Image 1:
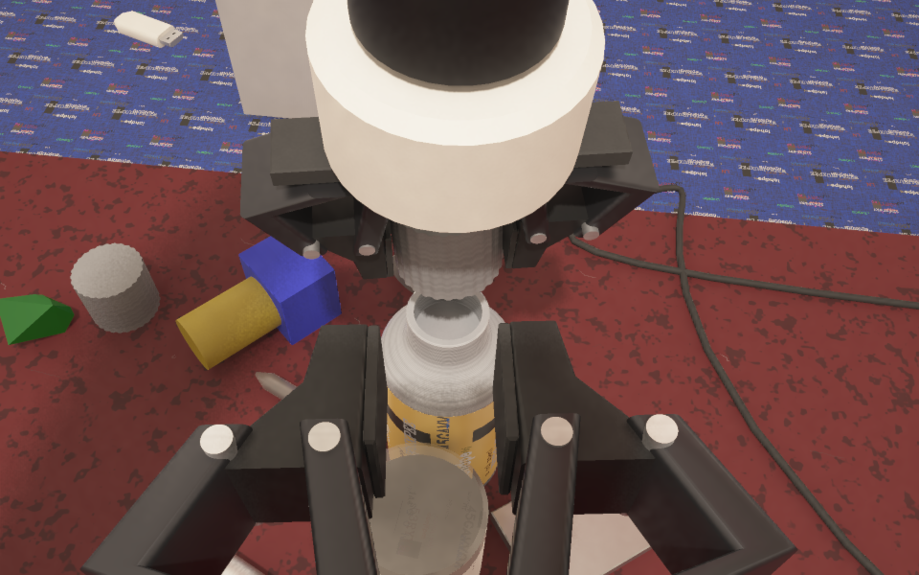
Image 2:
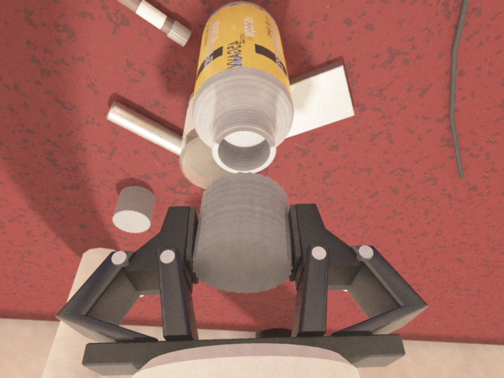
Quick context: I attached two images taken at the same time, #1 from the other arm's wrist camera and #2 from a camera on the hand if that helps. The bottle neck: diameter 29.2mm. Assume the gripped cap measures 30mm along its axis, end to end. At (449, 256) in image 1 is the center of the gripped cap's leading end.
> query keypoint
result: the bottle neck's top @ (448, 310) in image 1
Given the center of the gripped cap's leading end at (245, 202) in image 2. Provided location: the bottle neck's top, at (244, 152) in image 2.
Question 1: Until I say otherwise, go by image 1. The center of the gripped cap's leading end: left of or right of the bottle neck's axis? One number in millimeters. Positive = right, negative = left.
0

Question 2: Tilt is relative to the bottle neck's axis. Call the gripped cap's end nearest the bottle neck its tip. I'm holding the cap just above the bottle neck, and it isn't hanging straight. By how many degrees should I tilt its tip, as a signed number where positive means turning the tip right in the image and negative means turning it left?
-3°

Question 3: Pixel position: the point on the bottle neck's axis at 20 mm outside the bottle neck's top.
(448, 276)

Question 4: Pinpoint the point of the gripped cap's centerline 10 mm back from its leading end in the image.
(447, 236)

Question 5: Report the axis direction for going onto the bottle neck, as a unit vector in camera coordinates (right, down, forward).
[-0.03, 0.59, 0.81]

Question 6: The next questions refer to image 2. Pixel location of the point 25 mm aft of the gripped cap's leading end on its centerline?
(242, 257)

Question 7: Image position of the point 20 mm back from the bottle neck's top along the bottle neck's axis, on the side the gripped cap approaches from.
(244, 183)

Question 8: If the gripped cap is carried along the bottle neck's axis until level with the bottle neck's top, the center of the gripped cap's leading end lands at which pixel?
(244, 152)

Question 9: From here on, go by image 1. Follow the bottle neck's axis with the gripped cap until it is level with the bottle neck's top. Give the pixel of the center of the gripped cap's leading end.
(447, 311)
